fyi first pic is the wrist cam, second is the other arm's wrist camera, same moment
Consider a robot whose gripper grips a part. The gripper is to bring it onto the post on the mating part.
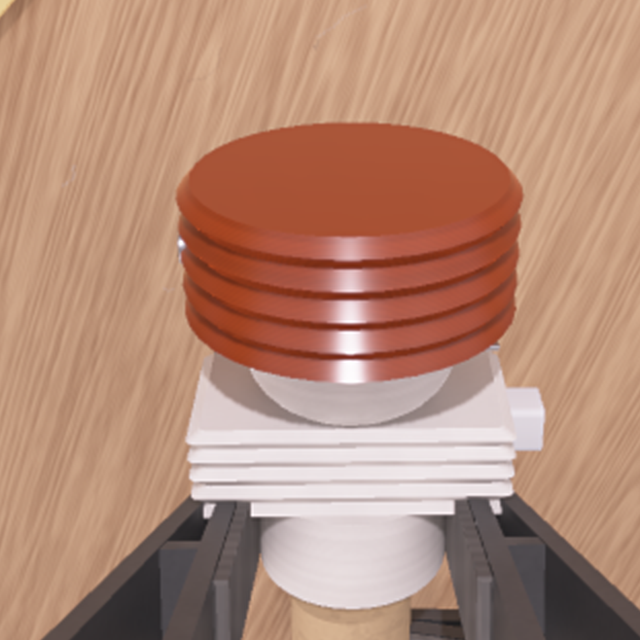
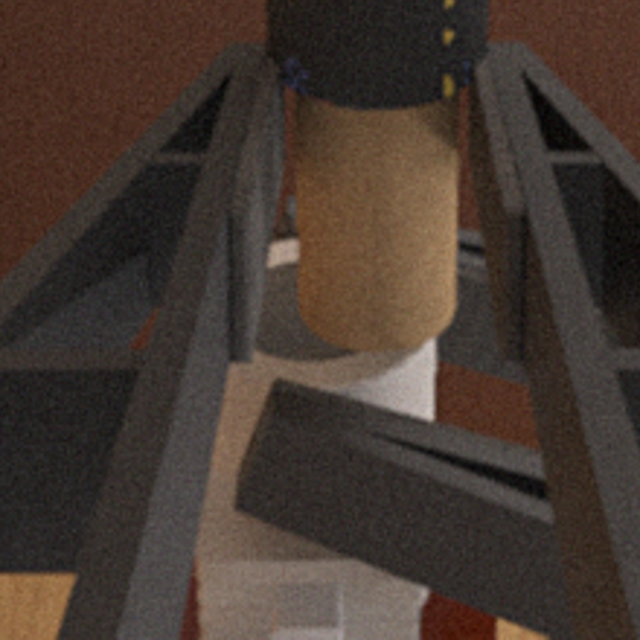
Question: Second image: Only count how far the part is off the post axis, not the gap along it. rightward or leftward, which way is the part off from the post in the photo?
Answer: leftward
